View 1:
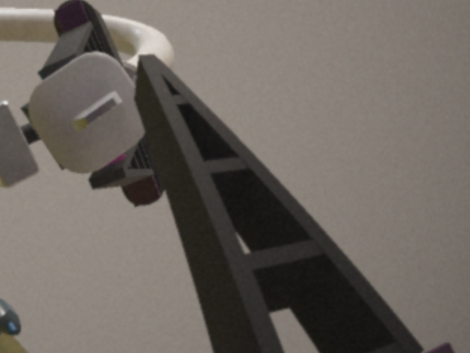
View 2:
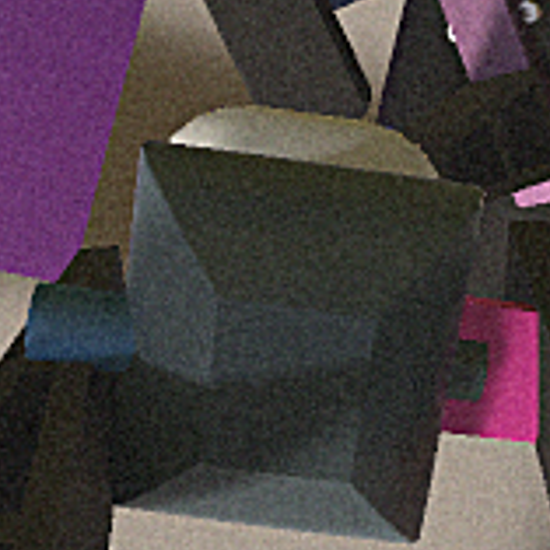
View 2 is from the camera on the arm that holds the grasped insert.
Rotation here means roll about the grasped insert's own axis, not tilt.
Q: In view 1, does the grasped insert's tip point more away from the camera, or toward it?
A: Toward

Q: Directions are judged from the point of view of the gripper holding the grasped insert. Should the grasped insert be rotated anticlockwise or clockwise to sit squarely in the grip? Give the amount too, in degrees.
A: Anticlockwise, 11°

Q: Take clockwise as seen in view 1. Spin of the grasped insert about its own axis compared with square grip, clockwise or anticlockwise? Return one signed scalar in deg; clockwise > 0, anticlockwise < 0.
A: -11

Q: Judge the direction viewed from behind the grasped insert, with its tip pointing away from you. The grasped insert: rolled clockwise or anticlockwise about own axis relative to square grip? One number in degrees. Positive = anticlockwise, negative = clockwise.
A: -11

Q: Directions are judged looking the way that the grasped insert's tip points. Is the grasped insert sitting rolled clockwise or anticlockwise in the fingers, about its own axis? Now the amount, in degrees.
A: Clockwise, 11°
